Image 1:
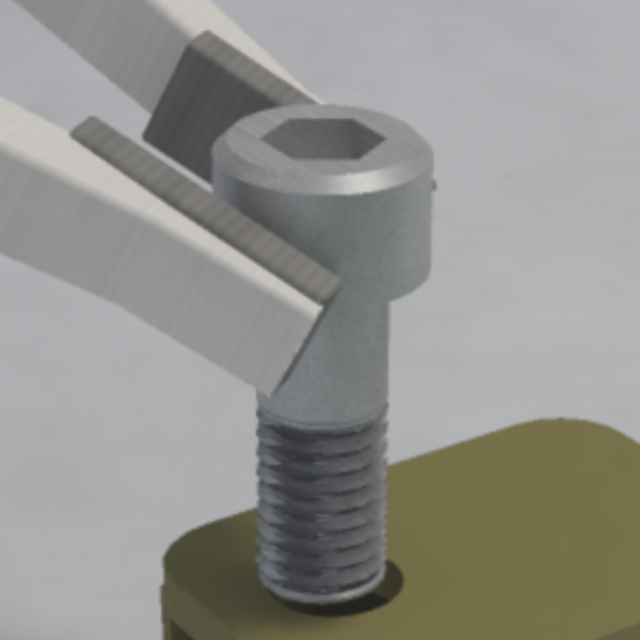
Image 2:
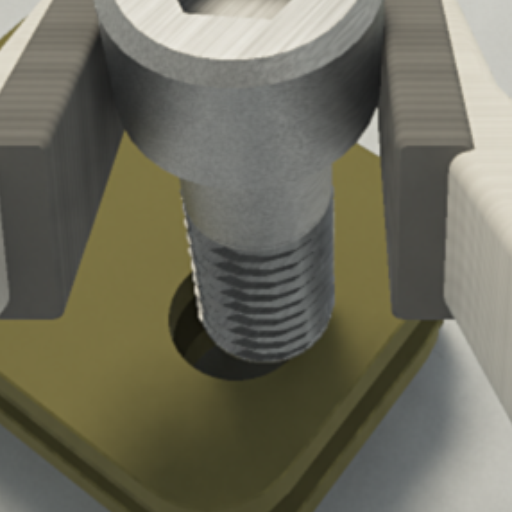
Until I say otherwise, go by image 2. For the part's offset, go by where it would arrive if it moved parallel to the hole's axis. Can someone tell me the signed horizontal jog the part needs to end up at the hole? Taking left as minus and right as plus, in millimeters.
-4.3 mm
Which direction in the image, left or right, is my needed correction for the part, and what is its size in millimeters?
Left, 4.3 mm
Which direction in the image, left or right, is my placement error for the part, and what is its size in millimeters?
Right, 4.3 mm
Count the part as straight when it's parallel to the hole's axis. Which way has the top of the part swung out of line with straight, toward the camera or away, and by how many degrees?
Away from the camera, 2°
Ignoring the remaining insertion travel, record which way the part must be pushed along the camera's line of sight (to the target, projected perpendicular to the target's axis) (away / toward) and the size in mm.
Away, 1.0 mm
